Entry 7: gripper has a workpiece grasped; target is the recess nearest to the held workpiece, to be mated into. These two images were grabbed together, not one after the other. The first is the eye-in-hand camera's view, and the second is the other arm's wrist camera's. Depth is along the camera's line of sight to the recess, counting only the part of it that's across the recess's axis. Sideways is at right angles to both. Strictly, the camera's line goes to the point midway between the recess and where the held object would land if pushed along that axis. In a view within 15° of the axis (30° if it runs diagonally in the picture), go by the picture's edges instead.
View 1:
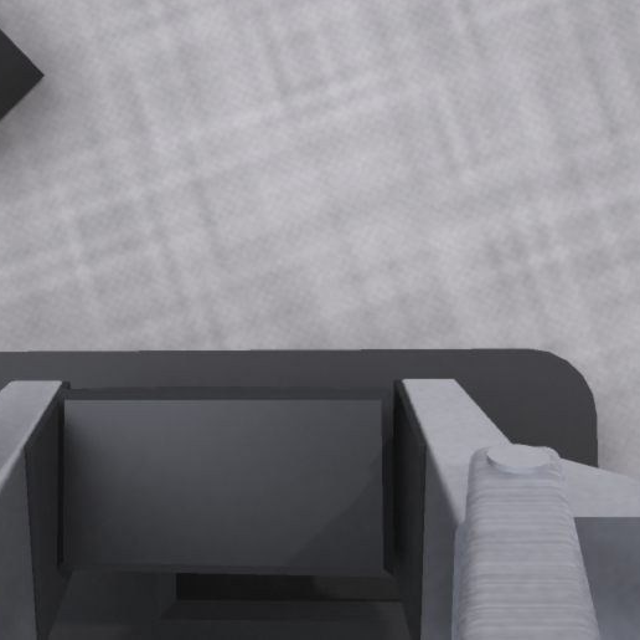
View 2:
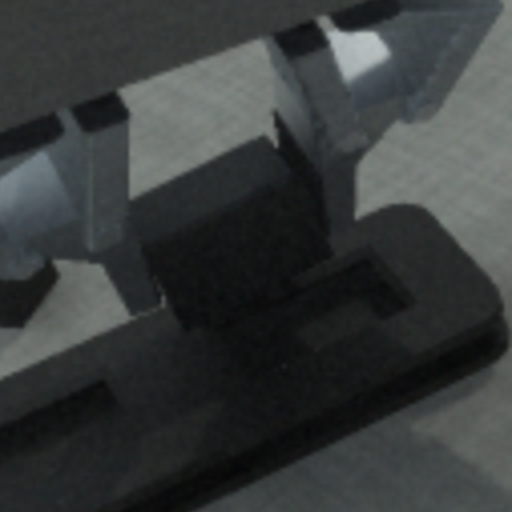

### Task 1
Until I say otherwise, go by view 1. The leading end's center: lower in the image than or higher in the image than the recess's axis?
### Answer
higher
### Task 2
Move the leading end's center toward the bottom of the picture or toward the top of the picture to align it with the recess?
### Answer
down
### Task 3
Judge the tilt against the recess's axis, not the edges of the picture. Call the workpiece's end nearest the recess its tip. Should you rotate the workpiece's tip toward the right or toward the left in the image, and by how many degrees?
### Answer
Toward the left, 4°
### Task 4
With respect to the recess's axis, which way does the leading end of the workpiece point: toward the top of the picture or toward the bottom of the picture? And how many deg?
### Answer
1° down
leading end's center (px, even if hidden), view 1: (250, 461)
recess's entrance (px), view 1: (314, 522)
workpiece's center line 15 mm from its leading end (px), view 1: (231, 474)
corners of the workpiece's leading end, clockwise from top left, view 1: (122, 395), (382, 394), (383, 531), (121, 527)
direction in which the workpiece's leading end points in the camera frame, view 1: [0.13, 0.07, 0.99]
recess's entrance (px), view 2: (308, 312)
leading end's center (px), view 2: (246, 274)
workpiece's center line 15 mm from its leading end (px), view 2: (218, 217)
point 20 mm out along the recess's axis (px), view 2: (280, 235)
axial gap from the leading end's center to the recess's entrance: 8.5 mm
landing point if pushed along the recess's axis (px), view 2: (258, 306)
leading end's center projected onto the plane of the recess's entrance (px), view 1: (254, 454)
